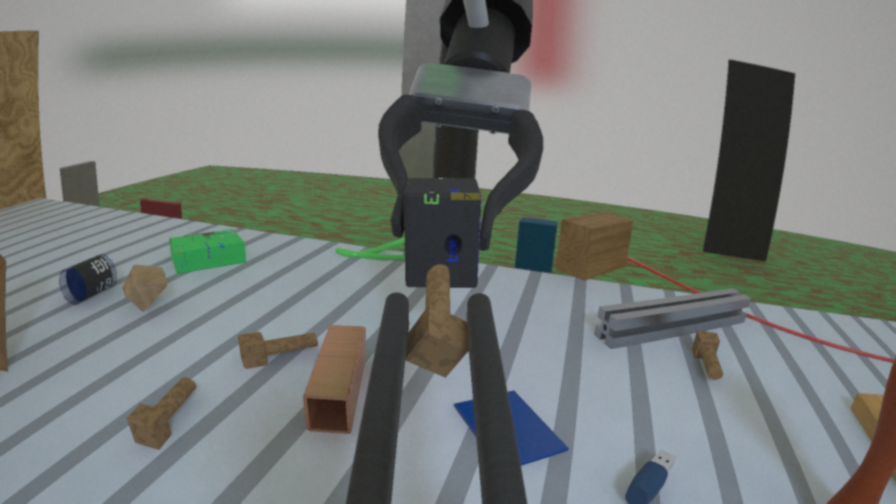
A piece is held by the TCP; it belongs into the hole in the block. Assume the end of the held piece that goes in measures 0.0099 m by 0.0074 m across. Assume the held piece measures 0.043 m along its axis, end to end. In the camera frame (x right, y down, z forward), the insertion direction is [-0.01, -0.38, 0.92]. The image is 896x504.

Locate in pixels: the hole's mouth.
(453, 245)
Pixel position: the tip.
(437, 275)
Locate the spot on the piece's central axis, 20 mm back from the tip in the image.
(437, 308)
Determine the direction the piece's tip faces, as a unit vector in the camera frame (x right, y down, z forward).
[-0.02, -0.50, 0.87]
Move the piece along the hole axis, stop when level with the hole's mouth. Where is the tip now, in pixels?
(438, 222)
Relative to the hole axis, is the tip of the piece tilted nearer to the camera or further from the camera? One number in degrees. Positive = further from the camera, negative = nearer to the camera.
-7
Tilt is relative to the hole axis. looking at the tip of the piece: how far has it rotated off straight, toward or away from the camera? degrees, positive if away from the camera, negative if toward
-7°
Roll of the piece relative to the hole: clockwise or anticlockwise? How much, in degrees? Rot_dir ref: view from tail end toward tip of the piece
31 degrees clockwise
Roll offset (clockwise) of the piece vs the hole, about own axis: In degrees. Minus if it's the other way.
31
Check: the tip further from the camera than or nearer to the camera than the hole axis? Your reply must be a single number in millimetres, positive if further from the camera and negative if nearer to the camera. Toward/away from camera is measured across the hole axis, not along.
-12
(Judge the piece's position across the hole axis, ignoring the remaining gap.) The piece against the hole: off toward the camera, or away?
toward the camera
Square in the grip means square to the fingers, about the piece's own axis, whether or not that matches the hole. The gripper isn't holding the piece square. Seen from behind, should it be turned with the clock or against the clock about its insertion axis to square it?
It should be turned against the clock.
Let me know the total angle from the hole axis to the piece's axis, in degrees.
7
